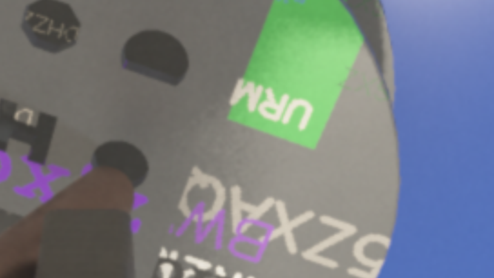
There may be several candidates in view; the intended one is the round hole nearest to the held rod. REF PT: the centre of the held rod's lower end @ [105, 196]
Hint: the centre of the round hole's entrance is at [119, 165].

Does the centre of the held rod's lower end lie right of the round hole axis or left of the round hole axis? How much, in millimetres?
left, 0.5 mm
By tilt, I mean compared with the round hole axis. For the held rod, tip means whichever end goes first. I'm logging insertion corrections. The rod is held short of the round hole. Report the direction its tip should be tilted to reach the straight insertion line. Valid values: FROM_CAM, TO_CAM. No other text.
TO_CAM
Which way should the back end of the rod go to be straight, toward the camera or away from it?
Away from the camera, by 20°.
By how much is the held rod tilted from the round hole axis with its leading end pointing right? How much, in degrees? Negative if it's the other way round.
+9
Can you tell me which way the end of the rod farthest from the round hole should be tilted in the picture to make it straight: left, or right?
Right
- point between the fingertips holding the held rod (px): [1, 251]
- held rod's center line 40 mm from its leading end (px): [28, 261]
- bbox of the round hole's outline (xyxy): [91, 140, 148, 190]
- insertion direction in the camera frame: [0.14, -0.56, 0.82]
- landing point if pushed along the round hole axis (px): [117, 162]
